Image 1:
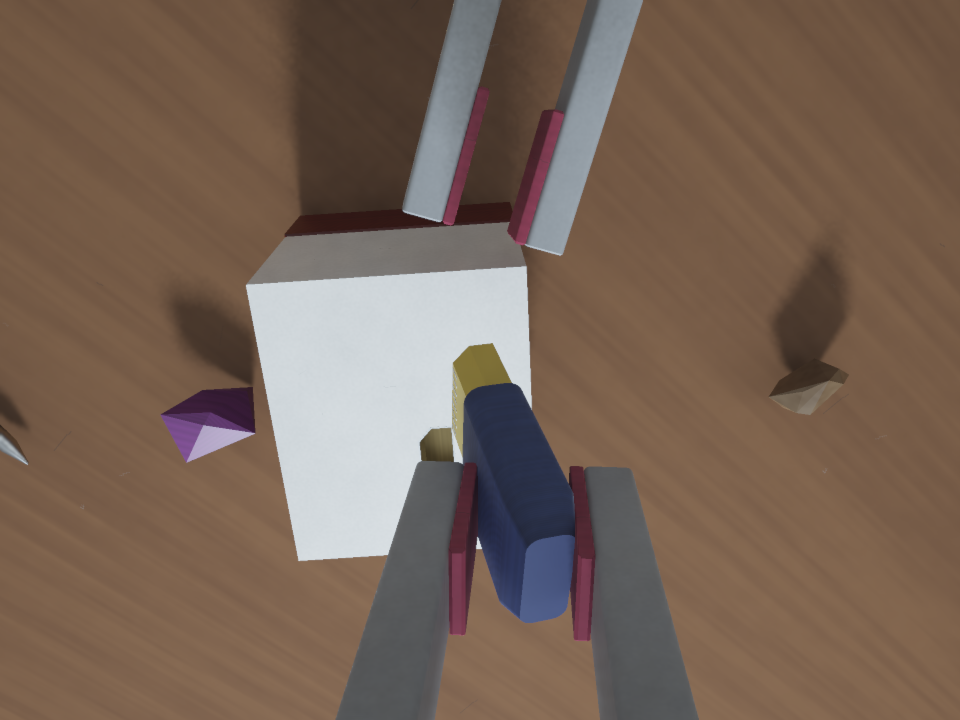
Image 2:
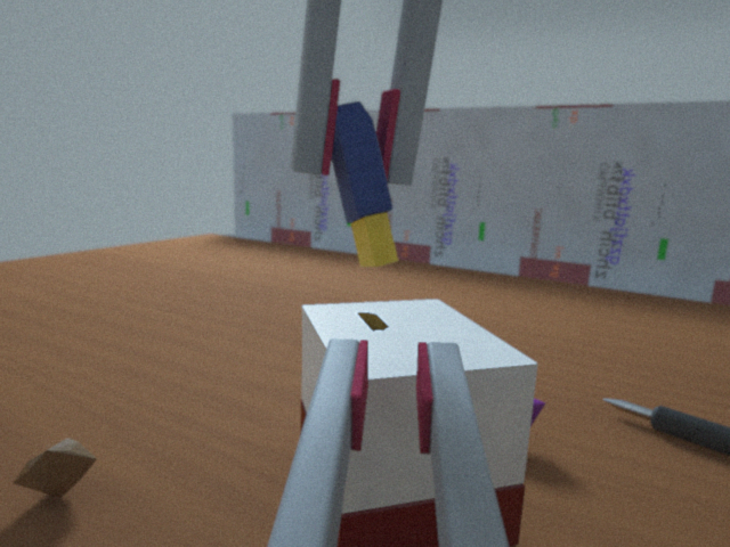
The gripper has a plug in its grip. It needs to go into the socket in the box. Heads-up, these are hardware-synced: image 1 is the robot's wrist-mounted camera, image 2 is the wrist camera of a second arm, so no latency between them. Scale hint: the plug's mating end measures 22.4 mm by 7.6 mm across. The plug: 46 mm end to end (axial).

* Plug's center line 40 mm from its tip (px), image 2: (348, 133)
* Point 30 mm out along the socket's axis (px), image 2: (376, 244)
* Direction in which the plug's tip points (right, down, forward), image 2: [0.23, 0.97, 0.07]

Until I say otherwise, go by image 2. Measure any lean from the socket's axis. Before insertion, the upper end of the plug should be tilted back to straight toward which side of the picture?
Right

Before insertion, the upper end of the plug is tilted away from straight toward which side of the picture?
Left

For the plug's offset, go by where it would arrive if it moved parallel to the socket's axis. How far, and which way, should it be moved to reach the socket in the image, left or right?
1.4 mm left

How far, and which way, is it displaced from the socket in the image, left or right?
1.4 mm right

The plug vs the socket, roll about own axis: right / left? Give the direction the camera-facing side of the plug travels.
Left

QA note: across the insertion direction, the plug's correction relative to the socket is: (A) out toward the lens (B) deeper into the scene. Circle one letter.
B
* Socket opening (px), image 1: (438, 468)
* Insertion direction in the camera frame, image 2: [-0.03, 0.98, 0.22]

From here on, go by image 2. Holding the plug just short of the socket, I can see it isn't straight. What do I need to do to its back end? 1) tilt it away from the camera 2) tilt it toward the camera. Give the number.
2
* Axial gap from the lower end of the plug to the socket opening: 30.0 mm
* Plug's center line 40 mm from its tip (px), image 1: (534, 548)
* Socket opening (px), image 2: (373, 320)
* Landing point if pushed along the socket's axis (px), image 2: (375, 356)
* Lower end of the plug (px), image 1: (471, 392)
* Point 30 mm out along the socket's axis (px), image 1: (435, 543)
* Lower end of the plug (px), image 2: (379, 263)
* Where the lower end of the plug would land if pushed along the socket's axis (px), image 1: (469, 335)

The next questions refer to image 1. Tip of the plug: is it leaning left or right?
Left.
